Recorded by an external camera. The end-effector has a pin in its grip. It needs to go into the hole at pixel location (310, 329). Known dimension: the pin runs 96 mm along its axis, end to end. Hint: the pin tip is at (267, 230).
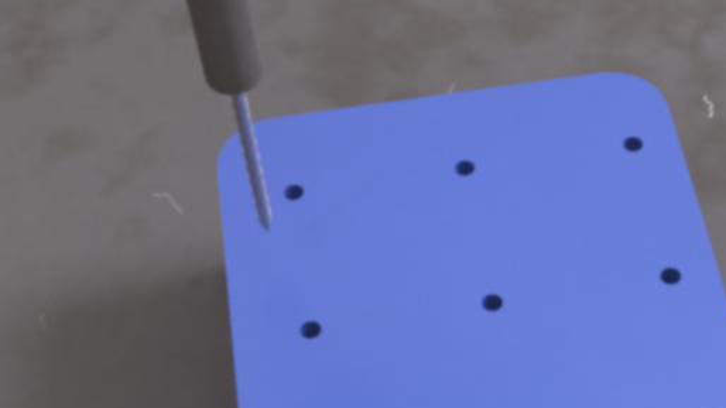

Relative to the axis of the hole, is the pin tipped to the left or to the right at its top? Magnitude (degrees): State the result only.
1 deg right

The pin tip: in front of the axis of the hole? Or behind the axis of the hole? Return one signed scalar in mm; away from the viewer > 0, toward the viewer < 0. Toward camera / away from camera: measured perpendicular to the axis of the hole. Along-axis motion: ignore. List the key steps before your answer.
Lower end at (267, 230), hole at (310, 329)
Gap along the axis ≈ 6.9 mm
Pushed straight in, it lands at (274, 259)
Its miss has a component of 76.2 px away from the viewer
Scale that way ≈ 5.14 px/mm
Offset = 76.2 / 5.14 = 14.8 mm
So: 14.8

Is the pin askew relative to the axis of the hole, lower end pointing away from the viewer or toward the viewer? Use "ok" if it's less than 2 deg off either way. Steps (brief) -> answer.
If it were straight, the pin would be seen about 41° from end-on
It's seen about 34° from end-on
Its top leans 41 - 34 = 7° toward the viewer, so its lower end points away from the viewer
So: Away
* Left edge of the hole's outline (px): (299, 332)
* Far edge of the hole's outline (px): (308, 321)
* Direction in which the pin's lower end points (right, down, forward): [-0.02, 0.47, 0.88]
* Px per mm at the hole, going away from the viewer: 5.3
